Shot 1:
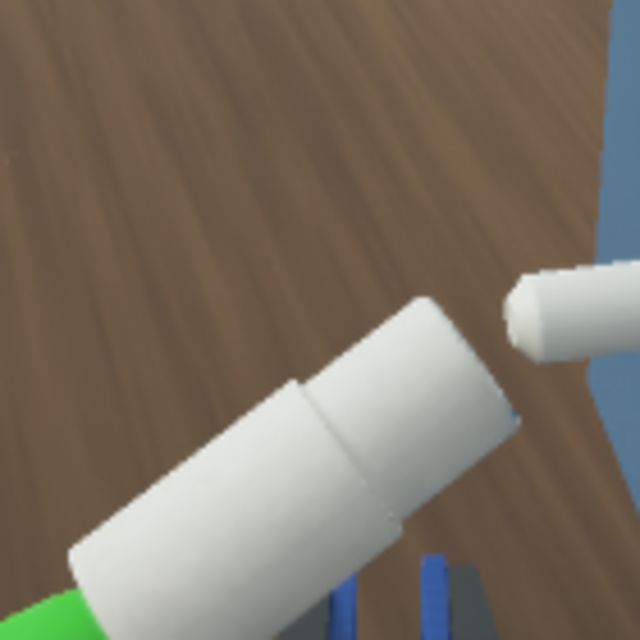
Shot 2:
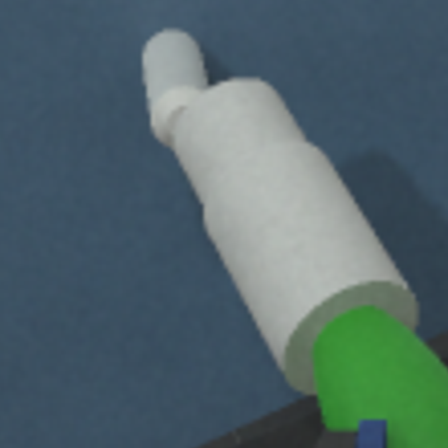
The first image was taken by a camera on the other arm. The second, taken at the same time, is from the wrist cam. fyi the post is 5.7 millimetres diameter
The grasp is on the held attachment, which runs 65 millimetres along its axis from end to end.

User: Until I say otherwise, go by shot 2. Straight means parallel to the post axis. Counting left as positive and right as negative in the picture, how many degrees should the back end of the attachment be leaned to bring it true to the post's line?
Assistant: 11°
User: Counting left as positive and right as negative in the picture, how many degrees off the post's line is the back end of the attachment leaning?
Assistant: -11°
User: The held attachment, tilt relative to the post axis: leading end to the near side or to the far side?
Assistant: Near side
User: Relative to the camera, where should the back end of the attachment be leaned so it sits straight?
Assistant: Toward the camera
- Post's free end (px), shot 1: (510, 322)
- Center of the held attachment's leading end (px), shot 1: (472, 359)
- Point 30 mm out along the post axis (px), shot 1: (37, 383)
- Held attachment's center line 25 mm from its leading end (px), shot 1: (140, 616)
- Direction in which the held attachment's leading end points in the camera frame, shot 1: [0.80, -0.58, 0.15]
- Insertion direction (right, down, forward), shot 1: [0.99, -0.10, 0.13]
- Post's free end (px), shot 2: (184, 122)
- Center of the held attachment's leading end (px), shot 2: (226, 123)
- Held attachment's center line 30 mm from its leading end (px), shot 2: (372, 375)
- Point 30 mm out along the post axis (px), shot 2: (207, 239)
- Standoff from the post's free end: 3.3 mm
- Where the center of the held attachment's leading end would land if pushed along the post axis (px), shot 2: (223, 112)
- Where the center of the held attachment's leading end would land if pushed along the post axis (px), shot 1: (524, 352)
